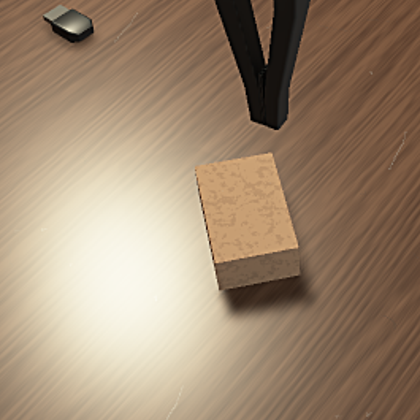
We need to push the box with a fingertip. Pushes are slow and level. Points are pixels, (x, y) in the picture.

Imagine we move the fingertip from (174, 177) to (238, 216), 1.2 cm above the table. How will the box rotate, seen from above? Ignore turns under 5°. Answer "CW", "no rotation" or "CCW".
CW
